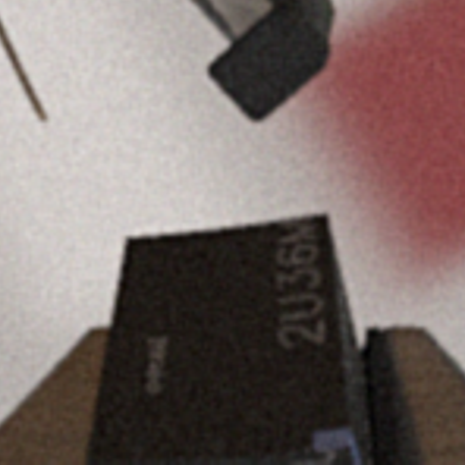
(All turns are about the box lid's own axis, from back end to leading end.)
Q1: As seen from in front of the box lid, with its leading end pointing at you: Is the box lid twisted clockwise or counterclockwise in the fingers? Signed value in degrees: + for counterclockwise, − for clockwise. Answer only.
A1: -11
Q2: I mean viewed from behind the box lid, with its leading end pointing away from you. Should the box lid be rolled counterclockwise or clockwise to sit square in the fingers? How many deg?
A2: clockwise, 11 deg
